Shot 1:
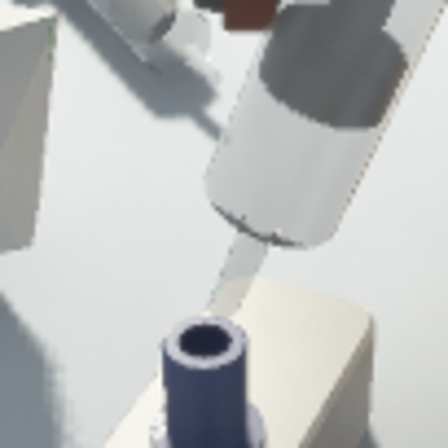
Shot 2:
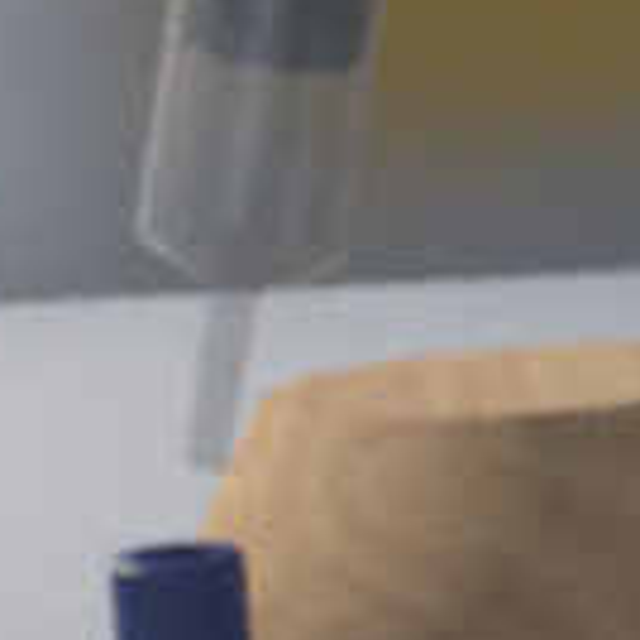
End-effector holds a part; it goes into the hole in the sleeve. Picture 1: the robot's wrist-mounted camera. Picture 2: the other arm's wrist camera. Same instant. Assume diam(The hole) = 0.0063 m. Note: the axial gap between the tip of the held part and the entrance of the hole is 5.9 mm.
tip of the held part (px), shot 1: [220, 310]
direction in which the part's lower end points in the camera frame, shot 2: [-0.16, 0.99, 0.00]
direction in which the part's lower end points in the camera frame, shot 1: [-0.34, 0.82, 0.47]
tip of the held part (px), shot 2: [203, 468]

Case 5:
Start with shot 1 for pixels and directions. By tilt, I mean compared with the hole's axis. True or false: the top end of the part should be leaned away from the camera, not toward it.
True
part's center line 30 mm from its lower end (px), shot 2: [269, 60]
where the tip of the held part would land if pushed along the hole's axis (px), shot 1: [221, 349]
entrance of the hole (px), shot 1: [204, 341]
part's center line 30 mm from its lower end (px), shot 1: [318, 97]

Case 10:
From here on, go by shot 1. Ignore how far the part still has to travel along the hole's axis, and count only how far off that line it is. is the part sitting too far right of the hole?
yes

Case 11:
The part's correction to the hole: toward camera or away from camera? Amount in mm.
Away from camera, 1.6 mm.

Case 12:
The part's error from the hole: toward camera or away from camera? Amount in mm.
Toward camera, 1.6 mm.
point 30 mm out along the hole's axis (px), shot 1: [198, 121]
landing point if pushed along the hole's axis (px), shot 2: [210, 548]
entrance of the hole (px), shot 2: [176, 552]
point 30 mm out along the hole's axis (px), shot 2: [141, 133]

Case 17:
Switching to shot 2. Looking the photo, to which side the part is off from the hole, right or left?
Right

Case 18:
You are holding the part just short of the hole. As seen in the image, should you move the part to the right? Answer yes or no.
No
